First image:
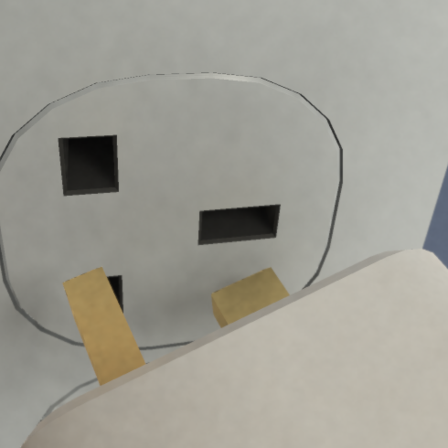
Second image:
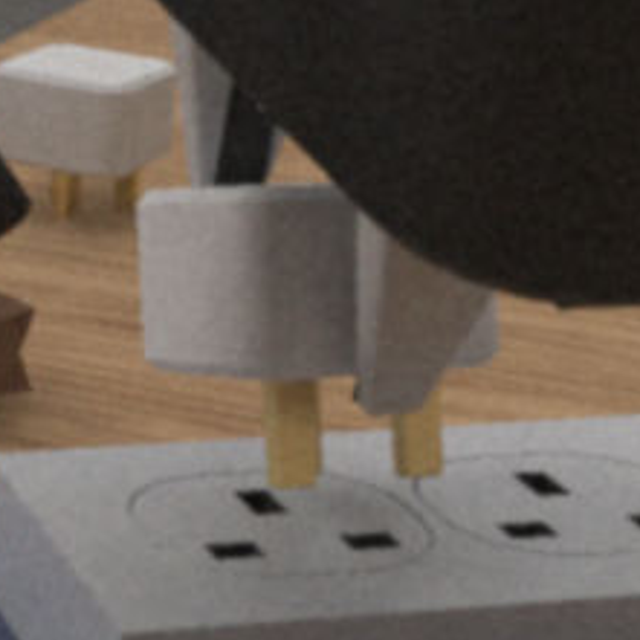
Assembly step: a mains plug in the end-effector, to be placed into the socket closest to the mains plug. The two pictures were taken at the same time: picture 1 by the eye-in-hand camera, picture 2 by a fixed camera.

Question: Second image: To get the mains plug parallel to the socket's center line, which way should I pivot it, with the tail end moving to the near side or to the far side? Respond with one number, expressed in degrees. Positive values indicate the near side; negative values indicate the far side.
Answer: 15.1

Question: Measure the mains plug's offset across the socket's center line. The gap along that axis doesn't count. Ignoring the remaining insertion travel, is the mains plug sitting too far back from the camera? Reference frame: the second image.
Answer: Yes.

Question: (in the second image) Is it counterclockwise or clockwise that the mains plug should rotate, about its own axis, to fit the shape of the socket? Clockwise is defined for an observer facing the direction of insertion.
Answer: Clockwise

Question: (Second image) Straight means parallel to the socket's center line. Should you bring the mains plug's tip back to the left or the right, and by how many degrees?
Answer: The left, 6.9°

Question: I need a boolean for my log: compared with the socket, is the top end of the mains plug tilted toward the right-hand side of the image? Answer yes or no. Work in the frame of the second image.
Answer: no

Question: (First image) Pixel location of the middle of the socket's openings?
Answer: [177, 230]

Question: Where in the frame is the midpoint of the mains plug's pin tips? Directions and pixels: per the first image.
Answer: [183, 314]

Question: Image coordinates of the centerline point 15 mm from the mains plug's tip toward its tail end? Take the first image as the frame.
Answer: [238, 420]

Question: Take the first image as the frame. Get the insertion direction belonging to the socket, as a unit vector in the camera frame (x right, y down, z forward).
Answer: [-0.25, -0.59, 0.77]

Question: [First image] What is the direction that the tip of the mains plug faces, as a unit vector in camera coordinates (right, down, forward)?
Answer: [-0.51, -0.55, 0.66]

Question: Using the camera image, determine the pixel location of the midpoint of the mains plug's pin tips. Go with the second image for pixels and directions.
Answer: [323, 476]

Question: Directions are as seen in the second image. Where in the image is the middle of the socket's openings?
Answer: [279, 520]

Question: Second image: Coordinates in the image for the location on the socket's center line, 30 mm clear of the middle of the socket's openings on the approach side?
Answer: [292, 338]

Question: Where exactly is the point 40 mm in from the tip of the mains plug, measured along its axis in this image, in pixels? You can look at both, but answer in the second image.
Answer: [311, 219]

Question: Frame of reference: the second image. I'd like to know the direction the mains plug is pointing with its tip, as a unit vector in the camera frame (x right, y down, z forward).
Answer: [0.04, 1.00, -0.04]

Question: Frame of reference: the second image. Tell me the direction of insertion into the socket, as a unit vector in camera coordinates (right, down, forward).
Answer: [-0.02, 0.97, 0.24]

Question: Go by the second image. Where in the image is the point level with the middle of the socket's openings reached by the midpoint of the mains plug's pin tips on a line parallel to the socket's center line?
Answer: [320, 517]

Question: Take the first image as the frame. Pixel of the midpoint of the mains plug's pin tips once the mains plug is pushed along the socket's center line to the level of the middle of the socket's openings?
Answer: [177, 269]
